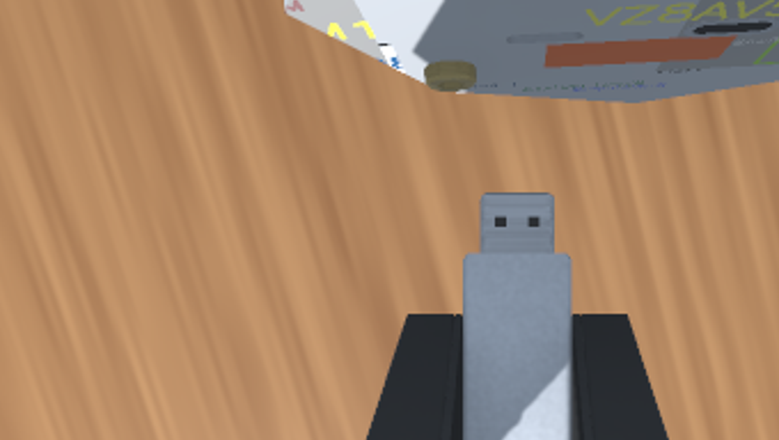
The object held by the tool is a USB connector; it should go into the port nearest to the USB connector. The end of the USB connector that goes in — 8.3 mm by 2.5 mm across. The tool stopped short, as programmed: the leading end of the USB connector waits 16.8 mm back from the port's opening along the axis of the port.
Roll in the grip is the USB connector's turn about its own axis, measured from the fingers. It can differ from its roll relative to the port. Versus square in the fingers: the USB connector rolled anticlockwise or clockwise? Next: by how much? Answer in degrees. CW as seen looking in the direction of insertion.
0 degrees
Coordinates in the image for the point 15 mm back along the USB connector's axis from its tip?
[517, 327]
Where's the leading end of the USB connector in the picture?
[517, 195]
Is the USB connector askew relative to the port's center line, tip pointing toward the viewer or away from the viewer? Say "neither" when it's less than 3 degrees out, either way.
Away
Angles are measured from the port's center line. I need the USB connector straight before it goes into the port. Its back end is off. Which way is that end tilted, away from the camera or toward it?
Toward the camera.
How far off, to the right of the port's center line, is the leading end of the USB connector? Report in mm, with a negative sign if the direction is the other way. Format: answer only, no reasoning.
-3.9
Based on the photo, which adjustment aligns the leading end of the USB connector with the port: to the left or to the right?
Right
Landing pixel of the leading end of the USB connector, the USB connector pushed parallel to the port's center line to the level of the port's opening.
[509, 38]
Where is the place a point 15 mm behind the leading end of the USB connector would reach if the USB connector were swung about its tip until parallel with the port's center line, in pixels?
[524, 328]
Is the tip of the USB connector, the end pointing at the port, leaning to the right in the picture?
Yes
